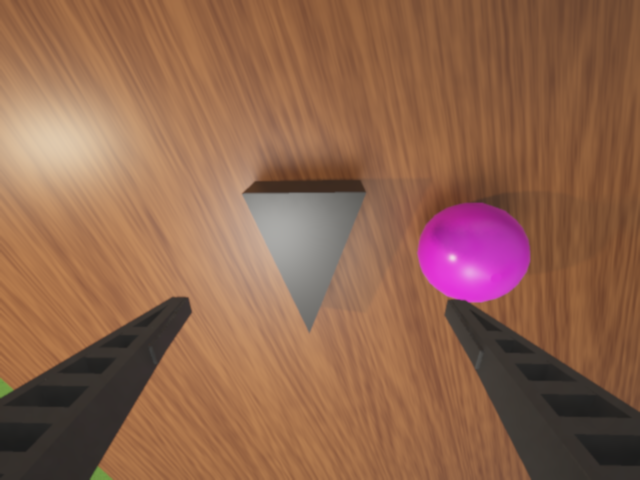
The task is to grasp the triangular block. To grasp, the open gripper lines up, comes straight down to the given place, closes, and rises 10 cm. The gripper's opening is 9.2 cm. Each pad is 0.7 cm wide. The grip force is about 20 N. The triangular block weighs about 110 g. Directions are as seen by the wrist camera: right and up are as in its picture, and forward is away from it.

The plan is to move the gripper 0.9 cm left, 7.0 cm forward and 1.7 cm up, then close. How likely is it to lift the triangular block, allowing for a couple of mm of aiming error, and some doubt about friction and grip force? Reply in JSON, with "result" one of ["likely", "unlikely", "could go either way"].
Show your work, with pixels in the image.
Open fingertips: (227, 251) and (378, 251)
Their height above the table: 4.0 cm
Way in: clear.
Between the pads: nothing. They close 0.6 cm short of it.
Answer: {"result": "unlikely"}
